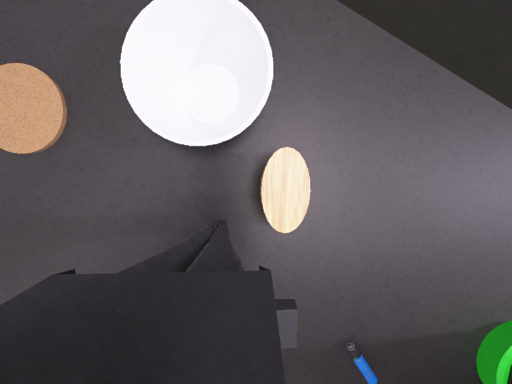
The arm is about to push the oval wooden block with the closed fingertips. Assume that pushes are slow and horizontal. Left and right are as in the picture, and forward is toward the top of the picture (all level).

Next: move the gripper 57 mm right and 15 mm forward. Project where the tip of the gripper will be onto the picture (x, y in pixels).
(290, 211)

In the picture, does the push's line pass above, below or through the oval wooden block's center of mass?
Below it

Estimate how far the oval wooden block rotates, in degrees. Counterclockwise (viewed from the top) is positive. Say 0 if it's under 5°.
31
